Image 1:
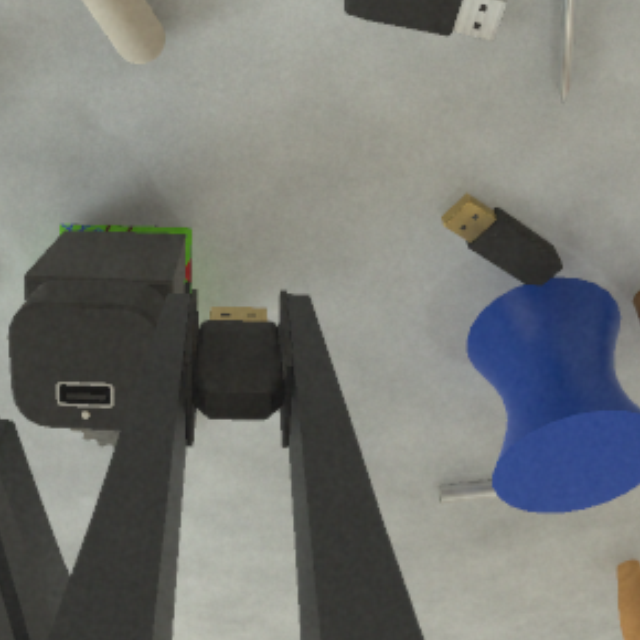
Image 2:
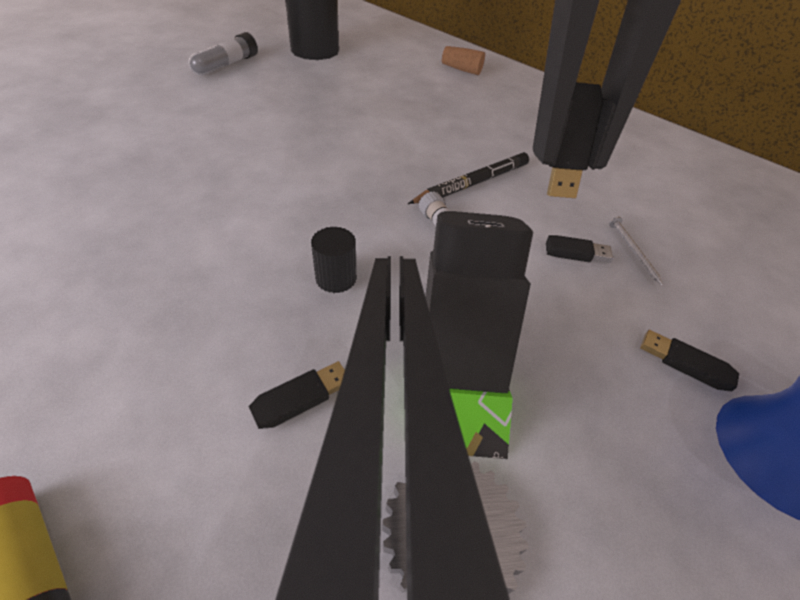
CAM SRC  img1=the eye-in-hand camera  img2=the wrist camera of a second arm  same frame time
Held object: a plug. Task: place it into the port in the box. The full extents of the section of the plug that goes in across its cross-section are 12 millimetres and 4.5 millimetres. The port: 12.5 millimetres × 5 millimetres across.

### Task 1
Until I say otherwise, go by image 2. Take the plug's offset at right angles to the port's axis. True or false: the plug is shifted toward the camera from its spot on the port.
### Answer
False
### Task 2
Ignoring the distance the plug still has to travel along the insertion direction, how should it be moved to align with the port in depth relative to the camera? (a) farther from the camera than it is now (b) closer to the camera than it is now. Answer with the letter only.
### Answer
b
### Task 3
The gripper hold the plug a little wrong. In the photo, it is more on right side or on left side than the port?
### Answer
Right side
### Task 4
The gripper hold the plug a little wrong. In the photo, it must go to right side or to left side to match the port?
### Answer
Left side
